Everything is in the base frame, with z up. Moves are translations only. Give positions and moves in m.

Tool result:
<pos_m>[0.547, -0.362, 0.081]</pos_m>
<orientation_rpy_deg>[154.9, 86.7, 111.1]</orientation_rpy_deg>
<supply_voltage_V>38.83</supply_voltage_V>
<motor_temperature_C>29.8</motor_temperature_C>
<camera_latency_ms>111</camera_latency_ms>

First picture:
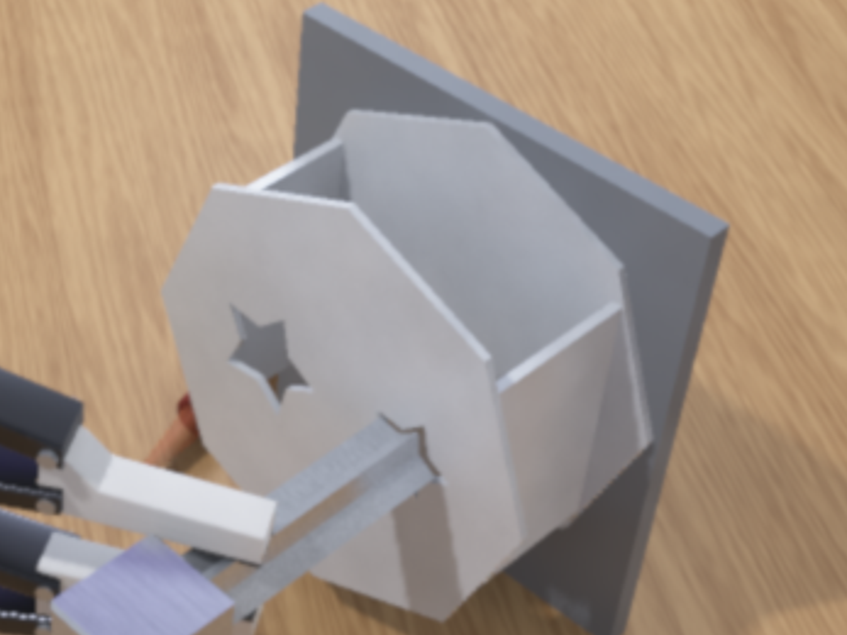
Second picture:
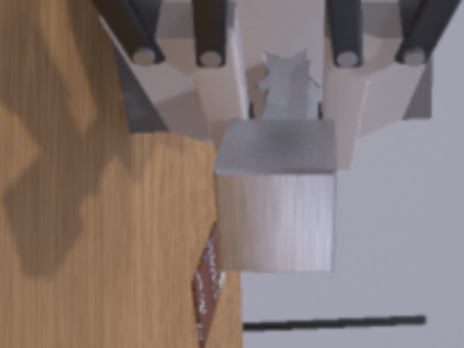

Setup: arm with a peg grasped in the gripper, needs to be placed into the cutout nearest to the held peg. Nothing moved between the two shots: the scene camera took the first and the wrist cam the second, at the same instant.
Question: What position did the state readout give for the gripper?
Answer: [0.547, -0.362, 0.081]
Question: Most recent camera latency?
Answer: 111 ms
